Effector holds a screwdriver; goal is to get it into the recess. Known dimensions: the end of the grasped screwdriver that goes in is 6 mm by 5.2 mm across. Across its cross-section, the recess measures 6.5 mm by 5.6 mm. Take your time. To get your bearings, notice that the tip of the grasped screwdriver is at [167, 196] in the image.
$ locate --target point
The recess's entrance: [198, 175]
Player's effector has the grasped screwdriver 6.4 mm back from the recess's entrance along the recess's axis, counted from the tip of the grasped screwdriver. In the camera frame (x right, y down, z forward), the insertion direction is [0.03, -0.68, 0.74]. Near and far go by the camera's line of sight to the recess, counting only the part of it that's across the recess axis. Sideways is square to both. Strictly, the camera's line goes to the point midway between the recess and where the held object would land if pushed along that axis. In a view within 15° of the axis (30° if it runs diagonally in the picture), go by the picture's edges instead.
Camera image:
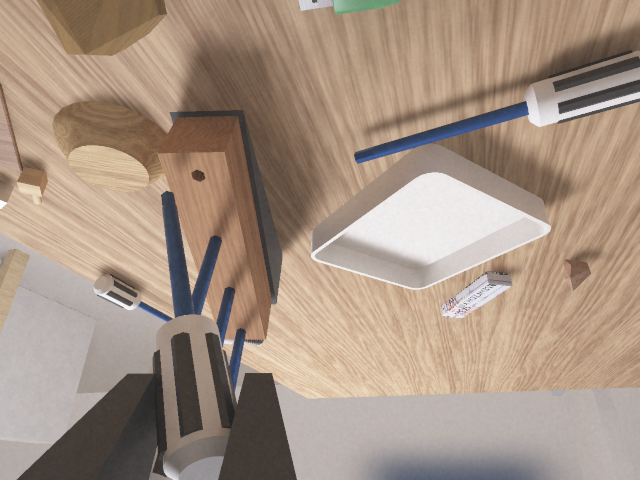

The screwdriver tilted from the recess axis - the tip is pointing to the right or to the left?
Left
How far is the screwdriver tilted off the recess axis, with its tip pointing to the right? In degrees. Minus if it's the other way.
-16
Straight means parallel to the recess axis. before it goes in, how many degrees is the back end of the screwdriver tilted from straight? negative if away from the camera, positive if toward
+14°
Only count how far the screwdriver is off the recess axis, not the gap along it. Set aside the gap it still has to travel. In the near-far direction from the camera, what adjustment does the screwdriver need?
Move it nearer the camera.
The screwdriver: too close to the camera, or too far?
Too far
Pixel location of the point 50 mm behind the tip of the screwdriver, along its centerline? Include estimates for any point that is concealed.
[178, 269]
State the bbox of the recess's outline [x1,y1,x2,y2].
[191, 169, 205, 181]
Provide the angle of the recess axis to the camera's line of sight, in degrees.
38°
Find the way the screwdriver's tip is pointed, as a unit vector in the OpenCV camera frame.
[-0.33, -0.59, 0.74]
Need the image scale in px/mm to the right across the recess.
2.4
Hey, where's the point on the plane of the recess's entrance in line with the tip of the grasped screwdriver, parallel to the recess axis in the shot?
[172, 187]
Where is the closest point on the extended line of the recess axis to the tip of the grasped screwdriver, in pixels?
[194, 184]
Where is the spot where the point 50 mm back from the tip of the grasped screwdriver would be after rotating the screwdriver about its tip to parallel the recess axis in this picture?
[126, 282]
